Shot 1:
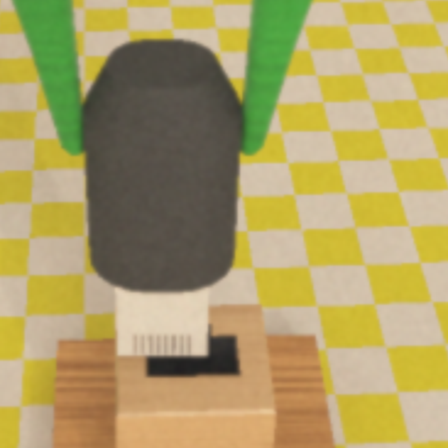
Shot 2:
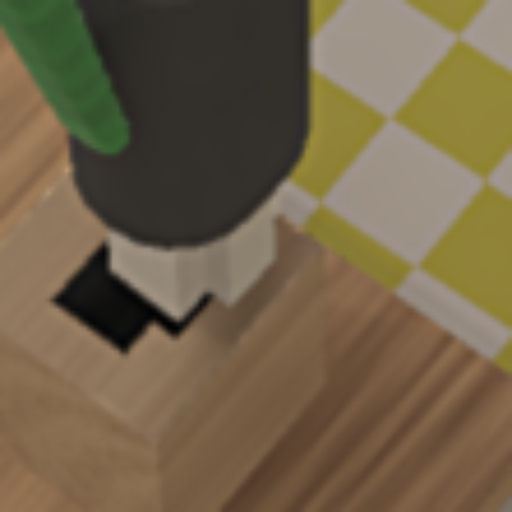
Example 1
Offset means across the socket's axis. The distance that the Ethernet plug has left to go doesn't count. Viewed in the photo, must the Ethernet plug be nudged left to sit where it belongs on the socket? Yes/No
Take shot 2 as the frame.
Yes
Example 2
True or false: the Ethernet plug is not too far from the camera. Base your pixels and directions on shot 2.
False
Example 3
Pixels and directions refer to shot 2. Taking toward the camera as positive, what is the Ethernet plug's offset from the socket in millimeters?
-1 mm
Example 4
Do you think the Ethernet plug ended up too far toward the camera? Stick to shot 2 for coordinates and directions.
No
